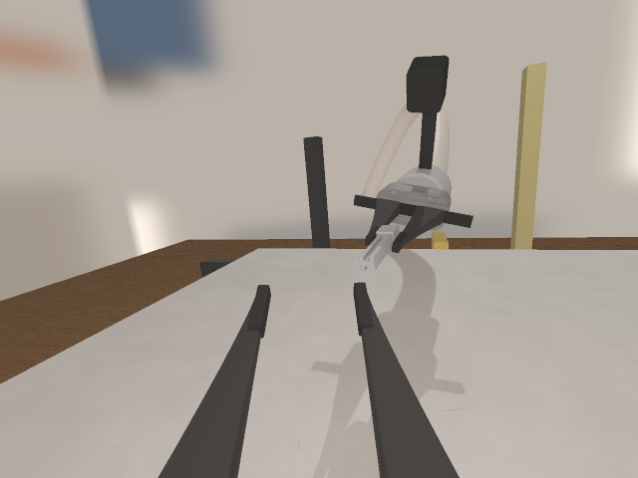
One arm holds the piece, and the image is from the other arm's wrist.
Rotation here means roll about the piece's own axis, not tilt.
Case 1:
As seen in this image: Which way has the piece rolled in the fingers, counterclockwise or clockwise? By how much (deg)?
Counterclockwise, 15°

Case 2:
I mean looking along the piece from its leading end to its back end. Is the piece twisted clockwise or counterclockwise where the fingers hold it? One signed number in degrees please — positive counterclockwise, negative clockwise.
+15
